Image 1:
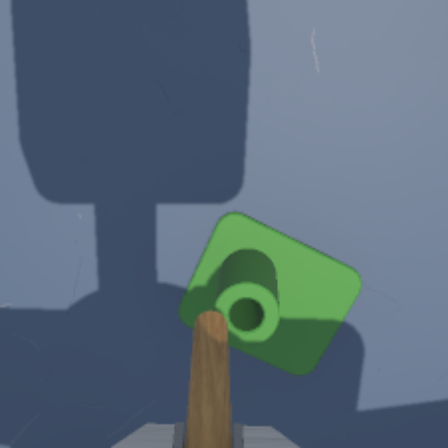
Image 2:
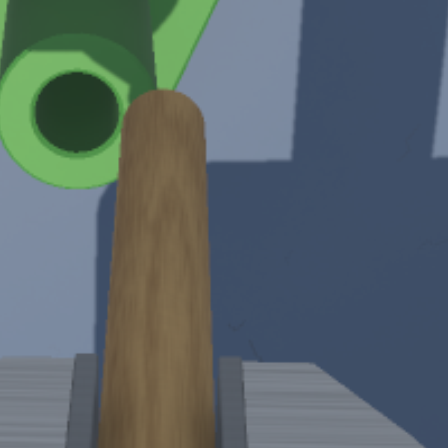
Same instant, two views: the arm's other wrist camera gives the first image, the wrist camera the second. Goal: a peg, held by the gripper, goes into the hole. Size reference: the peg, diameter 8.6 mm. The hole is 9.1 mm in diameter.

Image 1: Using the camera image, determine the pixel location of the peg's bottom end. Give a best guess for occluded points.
[210, 326]

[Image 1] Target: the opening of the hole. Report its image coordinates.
[246, 315]

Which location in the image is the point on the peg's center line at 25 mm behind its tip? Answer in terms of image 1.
[210, 366]

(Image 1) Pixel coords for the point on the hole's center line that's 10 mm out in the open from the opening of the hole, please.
[245, 329]

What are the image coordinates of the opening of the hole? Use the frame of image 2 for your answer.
[77, 114]

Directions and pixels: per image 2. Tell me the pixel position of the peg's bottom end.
[163, 129]

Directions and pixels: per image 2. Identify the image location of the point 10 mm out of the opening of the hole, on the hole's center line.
[76, 150]

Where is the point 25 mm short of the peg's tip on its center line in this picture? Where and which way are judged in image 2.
[161, 230]

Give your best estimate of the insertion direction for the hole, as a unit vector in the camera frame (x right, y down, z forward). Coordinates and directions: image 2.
[-0.03, -0.51, 0.86]

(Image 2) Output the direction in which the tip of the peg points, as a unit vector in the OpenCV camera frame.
[0.01, -0.51, 0.86]

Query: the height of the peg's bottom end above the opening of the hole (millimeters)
6.5

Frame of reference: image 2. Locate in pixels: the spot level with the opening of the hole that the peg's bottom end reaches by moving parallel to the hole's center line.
[161, 106]

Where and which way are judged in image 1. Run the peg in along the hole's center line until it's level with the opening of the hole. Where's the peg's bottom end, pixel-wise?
[212, 318]

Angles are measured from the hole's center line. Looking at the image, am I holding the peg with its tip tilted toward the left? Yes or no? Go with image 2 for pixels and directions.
No

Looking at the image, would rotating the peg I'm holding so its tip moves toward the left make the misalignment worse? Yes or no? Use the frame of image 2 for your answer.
No

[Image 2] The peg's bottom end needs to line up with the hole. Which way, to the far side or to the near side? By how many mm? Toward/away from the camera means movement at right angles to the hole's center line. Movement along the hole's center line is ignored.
0.6 mm to the far side

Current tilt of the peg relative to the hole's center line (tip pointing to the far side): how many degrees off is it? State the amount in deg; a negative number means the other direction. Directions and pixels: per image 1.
0
